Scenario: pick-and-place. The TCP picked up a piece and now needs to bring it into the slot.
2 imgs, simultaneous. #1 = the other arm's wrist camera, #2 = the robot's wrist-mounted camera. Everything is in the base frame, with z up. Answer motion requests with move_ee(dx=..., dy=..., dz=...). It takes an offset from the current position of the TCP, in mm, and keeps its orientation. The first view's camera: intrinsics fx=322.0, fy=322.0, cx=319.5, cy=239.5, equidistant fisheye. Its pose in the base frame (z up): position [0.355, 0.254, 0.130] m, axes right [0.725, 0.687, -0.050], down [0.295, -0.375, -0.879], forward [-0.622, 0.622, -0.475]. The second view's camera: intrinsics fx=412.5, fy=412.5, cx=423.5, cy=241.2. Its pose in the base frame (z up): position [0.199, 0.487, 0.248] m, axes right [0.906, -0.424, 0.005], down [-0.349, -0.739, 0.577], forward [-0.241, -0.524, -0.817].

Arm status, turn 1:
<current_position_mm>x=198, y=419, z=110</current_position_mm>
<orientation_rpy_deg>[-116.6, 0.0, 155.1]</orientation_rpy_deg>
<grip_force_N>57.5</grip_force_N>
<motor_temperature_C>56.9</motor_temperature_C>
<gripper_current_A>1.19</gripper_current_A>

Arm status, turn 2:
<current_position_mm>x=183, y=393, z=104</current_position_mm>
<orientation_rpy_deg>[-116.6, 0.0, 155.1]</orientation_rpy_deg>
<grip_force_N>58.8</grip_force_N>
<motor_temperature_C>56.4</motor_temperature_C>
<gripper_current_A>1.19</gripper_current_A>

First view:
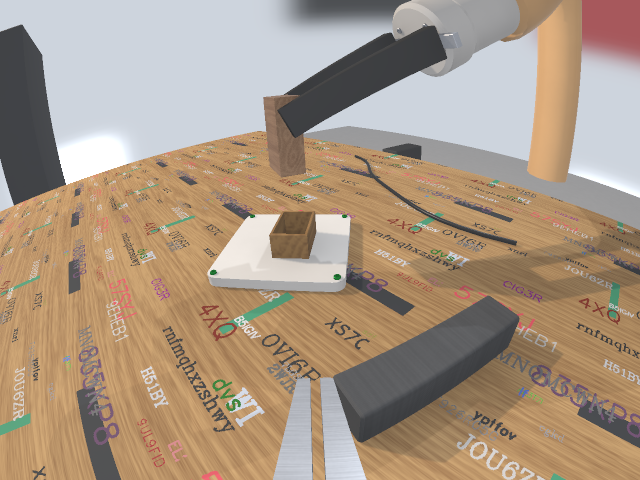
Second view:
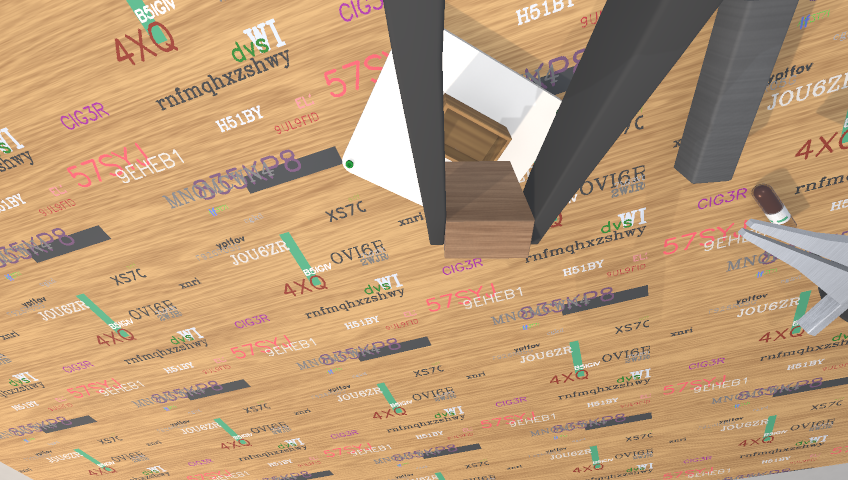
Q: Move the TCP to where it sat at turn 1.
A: move_ee(dx=15, dy=26, dz=6)
